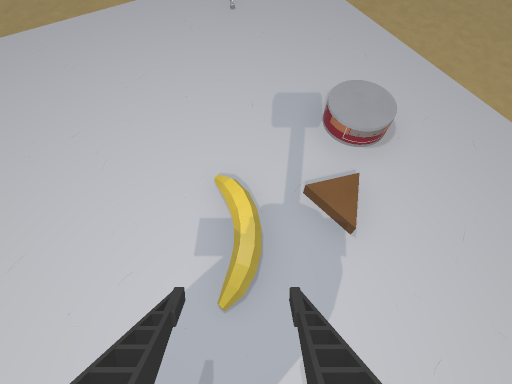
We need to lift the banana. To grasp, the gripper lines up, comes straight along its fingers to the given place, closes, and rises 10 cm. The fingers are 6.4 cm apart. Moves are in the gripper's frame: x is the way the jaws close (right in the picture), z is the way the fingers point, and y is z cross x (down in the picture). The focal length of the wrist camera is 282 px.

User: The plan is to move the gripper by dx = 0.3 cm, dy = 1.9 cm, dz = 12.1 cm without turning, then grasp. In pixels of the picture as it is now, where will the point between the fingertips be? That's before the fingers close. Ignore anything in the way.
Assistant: [246, 238]

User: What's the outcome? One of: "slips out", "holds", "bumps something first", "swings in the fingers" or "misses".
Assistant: holds

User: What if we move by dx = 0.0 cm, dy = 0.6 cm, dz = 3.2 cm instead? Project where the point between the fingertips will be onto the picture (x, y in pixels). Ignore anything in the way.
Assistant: [239, 274]

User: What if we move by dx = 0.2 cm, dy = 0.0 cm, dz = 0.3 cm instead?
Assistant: [240, 290]
